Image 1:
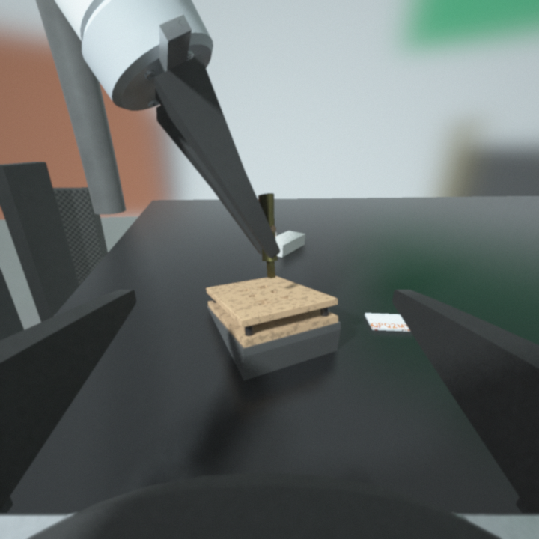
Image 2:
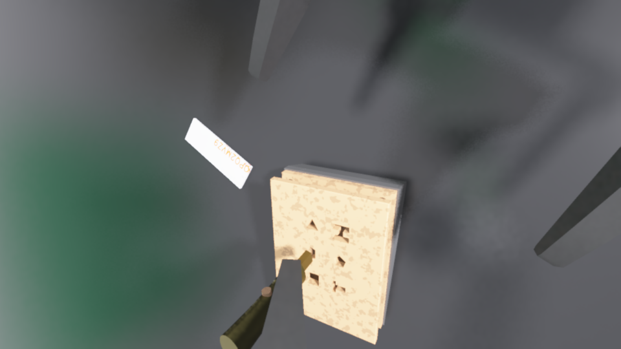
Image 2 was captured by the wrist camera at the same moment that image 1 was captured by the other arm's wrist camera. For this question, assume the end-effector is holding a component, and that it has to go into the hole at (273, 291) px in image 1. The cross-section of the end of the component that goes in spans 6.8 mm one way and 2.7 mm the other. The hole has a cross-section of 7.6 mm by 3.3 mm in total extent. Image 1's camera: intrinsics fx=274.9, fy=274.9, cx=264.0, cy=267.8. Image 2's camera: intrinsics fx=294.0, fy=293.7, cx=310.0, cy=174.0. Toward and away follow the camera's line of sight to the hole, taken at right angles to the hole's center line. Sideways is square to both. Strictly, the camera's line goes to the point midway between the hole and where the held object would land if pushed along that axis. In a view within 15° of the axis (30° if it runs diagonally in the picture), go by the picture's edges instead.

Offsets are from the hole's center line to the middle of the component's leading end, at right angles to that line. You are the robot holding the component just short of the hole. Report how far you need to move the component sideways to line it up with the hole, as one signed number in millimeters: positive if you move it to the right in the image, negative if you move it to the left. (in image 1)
+1.0 mm

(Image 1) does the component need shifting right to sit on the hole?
yes

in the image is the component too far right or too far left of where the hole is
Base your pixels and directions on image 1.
too far left

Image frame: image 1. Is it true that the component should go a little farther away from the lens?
Yes

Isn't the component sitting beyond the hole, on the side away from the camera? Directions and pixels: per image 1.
No

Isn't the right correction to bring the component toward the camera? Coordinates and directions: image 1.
No

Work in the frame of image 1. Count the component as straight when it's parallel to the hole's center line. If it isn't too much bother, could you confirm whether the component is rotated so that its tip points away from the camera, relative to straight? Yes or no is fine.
No
